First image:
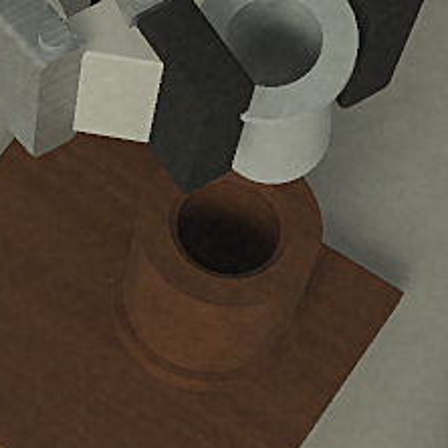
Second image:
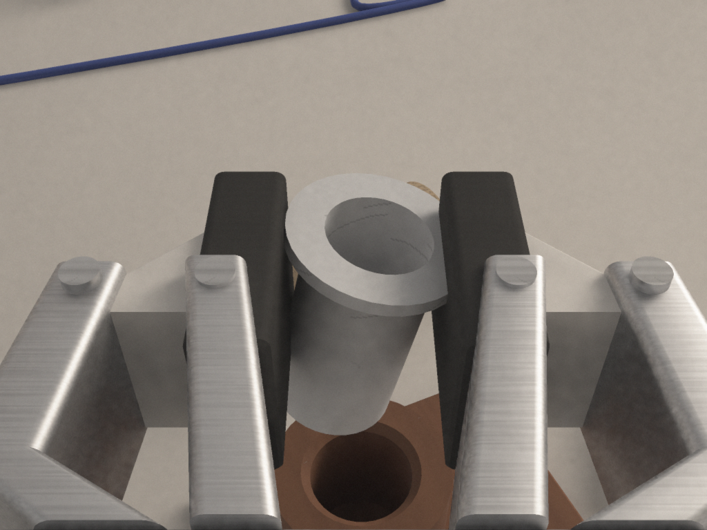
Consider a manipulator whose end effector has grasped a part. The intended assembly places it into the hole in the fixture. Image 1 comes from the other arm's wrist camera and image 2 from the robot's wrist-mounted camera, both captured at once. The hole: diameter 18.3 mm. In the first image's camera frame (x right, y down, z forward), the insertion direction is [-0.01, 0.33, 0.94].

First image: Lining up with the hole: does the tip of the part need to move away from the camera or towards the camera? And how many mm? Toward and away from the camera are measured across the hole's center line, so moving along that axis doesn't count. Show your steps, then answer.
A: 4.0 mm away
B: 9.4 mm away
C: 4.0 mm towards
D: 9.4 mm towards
The first image: tip at (273, 131), hole at (230, 223)
The second image: tip at (332, 385), hole at (361, 470)
Let g be the gap along the axis, d the offset away from the first image's camera, and s the offset to the right in the first image
s ≈ 2.3 mm
In the first image it looks 16.0 mm out along the axis: 0.48 g + 0.88 d - 0.01 s = 16.0
In the second image it looks 12.7 mm out along the axis: 0.52 g - 0.57 d + 0.64 s = 12.7
Solving: g = 26.0 mm, d = 4.0 mm
Final answer: C
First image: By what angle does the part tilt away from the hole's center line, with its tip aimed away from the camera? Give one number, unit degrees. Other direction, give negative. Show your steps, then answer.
If it were straight, the part would be seen about 32° from end-on
It's seen about 23° from end-on
Its rear end leans 32 - 23 = 9° towards the camera, so its tip points away from the camera
Final answer: +9
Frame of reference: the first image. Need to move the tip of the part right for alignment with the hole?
no
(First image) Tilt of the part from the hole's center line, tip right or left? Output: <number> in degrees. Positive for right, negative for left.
+7
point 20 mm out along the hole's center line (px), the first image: (247, 166)
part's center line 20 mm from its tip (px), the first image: (273, 77)
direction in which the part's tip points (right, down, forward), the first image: [0.16, 0.23, 0.96]
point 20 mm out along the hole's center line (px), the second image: (362, 403)
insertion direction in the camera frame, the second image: [0.00, 0.71, 0.70]
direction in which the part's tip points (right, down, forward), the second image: [-0.20, 0.70, 0.68]
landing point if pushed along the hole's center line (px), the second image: (335, 474)
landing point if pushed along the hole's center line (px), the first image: (249, 207)
